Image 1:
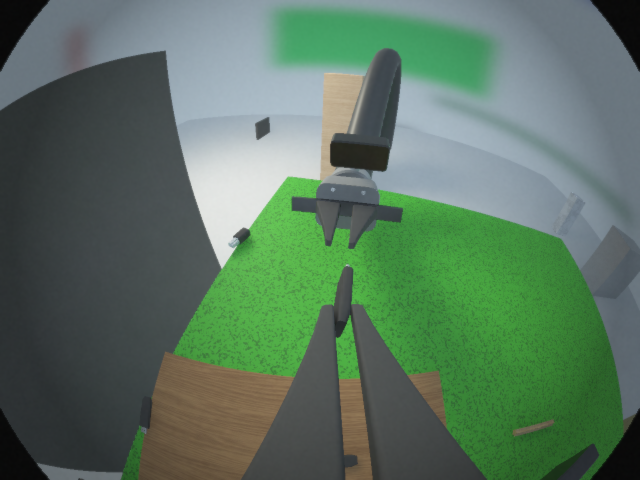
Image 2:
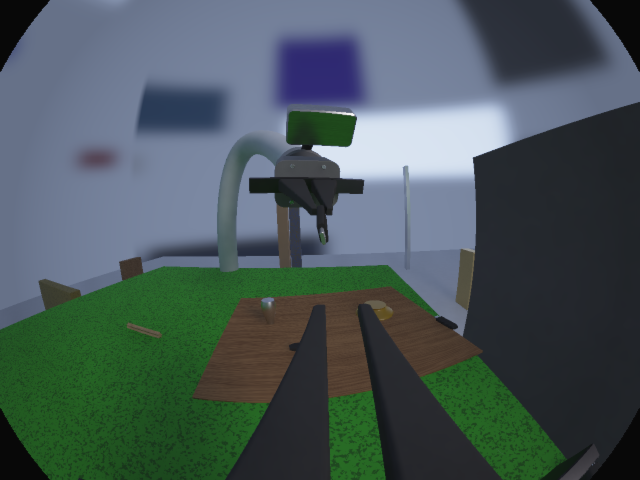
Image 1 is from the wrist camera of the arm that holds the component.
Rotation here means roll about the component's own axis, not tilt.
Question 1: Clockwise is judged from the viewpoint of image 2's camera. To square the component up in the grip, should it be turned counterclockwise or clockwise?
Clockwise
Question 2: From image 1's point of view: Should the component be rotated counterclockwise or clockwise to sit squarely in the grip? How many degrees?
Counterclockwise, 16 degrees
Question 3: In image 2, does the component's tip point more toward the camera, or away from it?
Toward
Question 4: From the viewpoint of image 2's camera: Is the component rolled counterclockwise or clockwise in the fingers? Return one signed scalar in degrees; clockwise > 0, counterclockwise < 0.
-16
